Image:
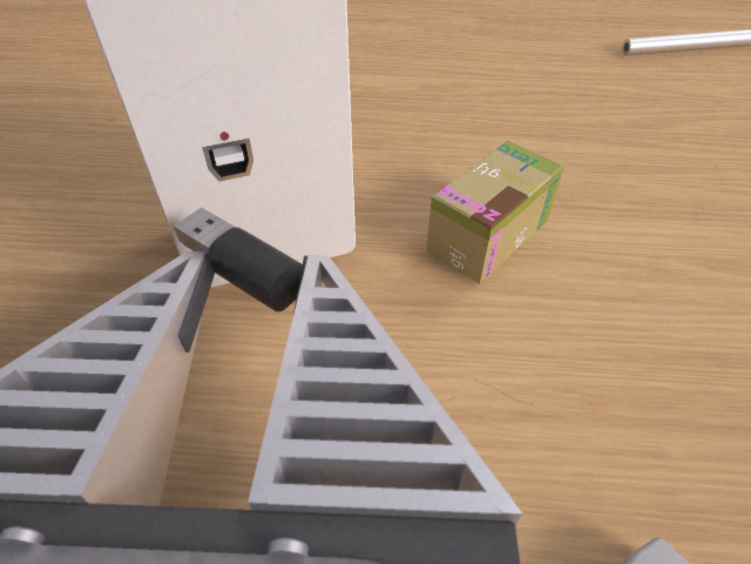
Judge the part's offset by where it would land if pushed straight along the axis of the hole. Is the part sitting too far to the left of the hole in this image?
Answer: Yes

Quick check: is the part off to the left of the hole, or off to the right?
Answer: It's off to the left.

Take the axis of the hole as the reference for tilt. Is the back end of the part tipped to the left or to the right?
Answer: right

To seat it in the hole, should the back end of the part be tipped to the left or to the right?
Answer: left

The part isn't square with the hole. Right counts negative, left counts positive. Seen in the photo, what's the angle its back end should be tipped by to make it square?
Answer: 33°

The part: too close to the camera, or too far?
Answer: Too far

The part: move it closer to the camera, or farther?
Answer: Closer

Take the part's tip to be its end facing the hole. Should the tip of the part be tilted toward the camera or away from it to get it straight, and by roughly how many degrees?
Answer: Toward the camera, 2°
